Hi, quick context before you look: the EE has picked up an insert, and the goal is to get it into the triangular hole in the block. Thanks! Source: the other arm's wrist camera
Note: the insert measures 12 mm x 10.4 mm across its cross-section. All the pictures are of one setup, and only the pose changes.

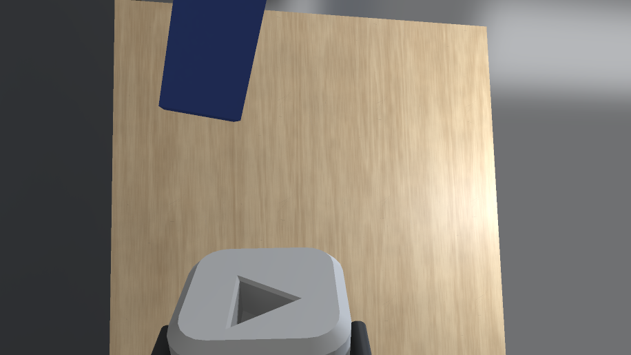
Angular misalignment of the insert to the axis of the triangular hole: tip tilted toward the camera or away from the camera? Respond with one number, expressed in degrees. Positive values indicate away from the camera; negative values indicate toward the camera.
-1
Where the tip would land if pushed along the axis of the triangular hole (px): [222, 302]

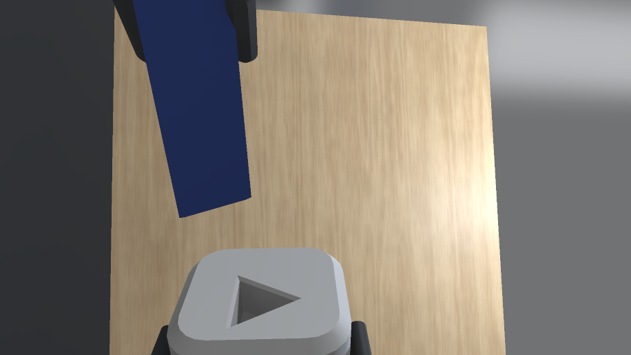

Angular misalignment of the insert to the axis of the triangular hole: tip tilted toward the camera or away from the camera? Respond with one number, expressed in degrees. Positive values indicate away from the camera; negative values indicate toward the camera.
+6

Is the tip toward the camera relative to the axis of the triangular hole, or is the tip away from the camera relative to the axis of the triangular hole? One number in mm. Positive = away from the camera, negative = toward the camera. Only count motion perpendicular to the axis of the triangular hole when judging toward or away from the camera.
-1
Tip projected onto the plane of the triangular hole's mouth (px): [224, 307]

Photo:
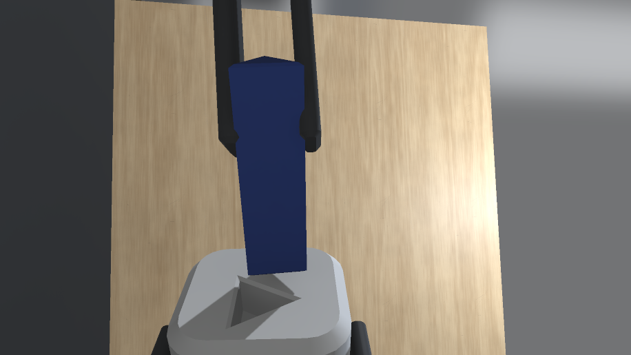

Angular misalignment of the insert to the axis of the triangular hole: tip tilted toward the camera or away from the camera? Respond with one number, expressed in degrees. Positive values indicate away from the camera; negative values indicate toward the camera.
0

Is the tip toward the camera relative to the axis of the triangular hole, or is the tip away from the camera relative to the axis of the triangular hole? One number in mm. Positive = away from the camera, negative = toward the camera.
+7
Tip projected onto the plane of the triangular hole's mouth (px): [277, 275]
